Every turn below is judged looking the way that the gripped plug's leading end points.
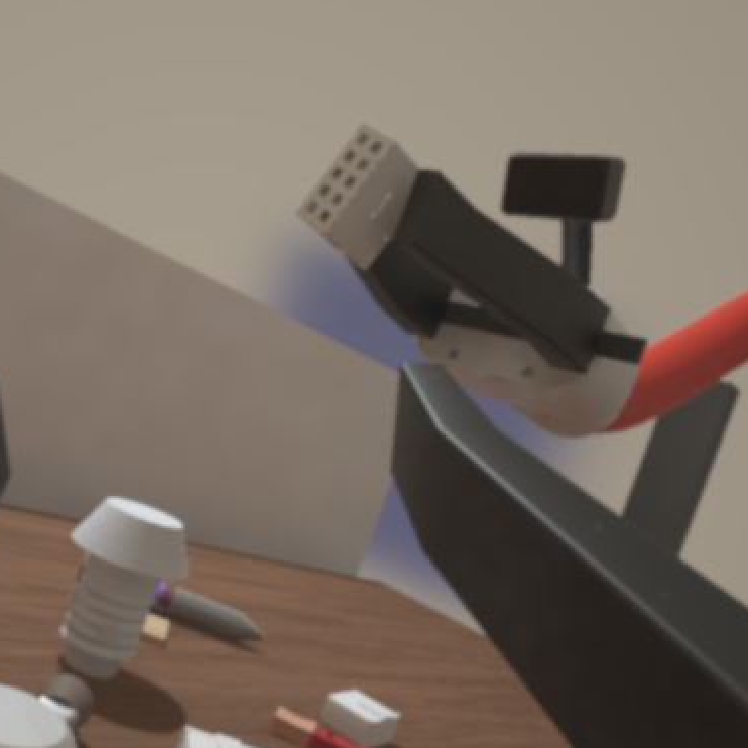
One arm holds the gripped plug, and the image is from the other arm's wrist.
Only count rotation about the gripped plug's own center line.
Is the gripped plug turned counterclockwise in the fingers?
yes
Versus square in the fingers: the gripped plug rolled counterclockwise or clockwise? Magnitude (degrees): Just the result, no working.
22° counterclockwise
